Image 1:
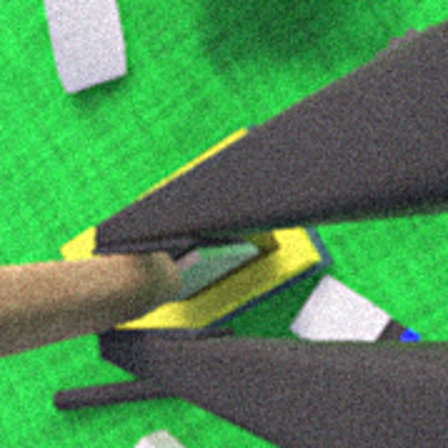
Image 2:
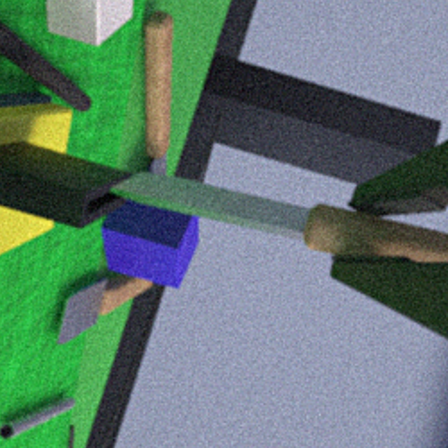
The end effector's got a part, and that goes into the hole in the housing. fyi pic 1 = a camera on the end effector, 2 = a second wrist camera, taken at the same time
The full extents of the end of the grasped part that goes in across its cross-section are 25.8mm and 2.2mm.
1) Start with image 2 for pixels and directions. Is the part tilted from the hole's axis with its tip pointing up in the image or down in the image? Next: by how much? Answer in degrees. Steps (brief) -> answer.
Tip at (127, 181)
50 mm back along its center line: (309, 224)
If it were straight, that would be at (306, 233)
The difference has a component of 9.9 px up in the image
At about 3.7 px/mm, that's 9.9 / 3.7 = 2.7 mm
Its rear end leans asin(2.7 / 50) = 3° that way, so its tip points down in the image
Answer: 3° down
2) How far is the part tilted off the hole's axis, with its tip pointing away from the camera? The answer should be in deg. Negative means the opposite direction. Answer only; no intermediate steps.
1
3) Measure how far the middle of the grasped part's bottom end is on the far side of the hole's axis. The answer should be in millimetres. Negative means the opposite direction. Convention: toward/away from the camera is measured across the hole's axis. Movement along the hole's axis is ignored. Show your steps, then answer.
Image 2: tip at (127, 181), hole at (108, 198)
Image 1: tip at (221, 272), hole at (184, 260)
Let g be the gap along the axis, d the offset away from image 2's camera, and s the offset downward in image 2
s ≈ -6.1 mm
In image 2 it looks 3.3 mm out along the axis: 0.95 g + 0.31 d + 0.01 s = 3.3
In image 1 it looks -9.5 mm out along the axis: 0.37 g + 0.9 d + 0.22 s = -9.5
Solving: g = 7.5 mm, d = -12.1 mm
Answer: -12.1
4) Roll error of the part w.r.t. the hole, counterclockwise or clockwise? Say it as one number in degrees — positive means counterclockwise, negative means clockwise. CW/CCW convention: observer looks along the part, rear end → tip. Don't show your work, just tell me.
1
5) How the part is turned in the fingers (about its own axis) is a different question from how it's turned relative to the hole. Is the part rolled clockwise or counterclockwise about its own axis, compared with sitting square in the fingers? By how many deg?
28° counterclockwise
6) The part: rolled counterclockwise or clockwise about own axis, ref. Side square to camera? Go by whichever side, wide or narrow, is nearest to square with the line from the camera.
counterclockwise
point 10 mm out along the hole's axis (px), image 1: (170, 260)
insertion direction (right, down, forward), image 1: [0.46, -0.05, 0.89]
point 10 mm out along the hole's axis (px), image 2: (142, 208)
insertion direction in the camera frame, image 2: [-0.96, -0.28, -0.04]
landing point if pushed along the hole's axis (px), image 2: (99, 173)
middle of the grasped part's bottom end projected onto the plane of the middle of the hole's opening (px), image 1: (230, 272)
